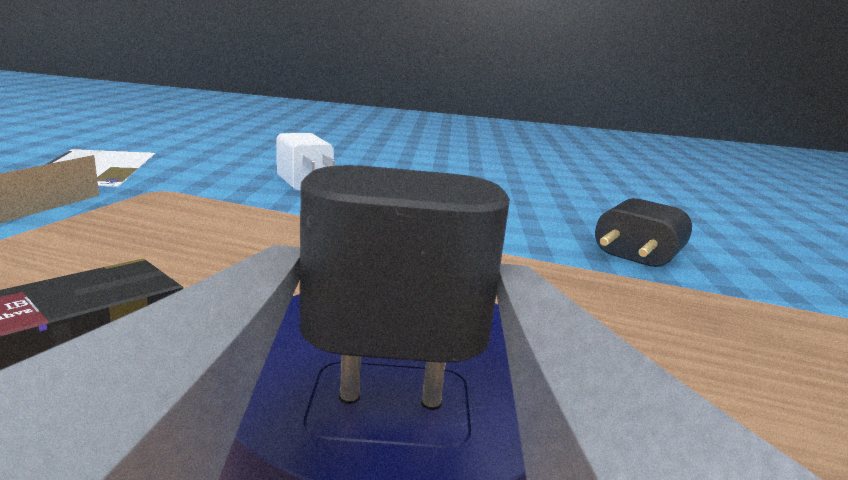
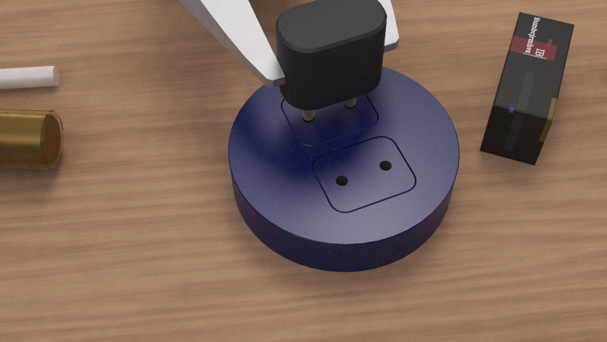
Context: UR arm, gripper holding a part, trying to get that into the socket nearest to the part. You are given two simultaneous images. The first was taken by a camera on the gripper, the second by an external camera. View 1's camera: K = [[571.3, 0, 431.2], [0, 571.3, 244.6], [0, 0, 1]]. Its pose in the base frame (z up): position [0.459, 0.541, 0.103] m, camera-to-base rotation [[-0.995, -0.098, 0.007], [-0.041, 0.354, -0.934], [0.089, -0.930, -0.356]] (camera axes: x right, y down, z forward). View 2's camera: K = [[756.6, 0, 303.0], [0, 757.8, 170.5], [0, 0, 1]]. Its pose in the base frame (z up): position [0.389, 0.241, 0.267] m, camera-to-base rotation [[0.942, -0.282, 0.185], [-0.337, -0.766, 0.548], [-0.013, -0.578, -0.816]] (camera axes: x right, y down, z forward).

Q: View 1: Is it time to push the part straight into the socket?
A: Yes. It's lined up and straight, so slide it straight in.
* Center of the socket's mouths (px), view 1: (390, 400)
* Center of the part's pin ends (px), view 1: (390, 399)
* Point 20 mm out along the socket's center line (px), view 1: (396, 324)
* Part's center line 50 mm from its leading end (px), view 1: (406, 191)
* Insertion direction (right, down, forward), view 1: [-0.09, 0.93, 0.36]
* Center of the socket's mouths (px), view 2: (329, 111)
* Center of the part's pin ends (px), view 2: (329, 110)
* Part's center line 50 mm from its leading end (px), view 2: (331, 22)
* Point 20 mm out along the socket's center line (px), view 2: (330, 78)
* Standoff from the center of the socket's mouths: 0.2 mm
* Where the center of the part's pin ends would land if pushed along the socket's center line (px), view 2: (329, 110)
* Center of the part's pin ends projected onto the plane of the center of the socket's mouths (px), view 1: (390, 400)
